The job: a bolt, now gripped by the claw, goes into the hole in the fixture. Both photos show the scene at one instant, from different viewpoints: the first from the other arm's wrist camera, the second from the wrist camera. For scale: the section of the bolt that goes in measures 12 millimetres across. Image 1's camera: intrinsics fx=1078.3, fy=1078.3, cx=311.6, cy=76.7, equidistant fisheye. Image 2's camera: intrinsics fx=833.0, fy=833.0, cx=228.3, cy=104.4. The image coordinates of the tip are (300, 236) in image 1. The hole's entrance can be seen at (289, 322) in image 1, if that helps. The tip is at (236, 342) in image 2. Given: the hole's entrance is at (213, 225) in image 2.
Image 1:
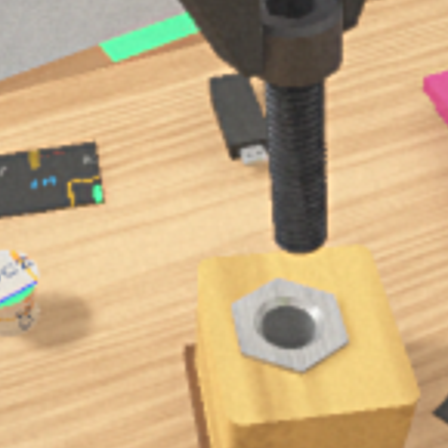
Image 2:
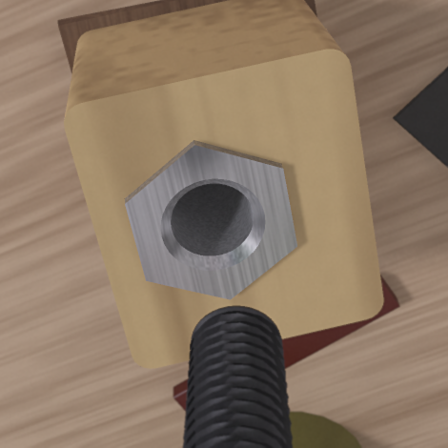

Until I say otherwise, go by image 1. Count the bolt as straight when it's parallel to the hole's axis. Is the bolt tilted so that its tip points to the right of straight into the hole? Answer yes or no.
yes
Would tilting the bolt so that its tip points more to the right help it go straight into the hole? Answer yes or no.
no
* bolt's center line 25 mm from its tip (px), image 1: (297, 147)
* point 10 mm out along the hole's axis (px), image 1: (292, 294)
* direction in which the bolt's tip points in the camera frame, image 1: [0.02, 0.81, 0.59]
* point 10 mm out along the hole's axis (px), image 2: (220, 260)
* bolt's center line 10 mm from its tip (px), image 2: (236, 397)
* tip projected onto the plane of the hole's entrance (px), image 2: (213, 225)
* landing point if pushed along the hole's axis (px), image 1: (289, 322)
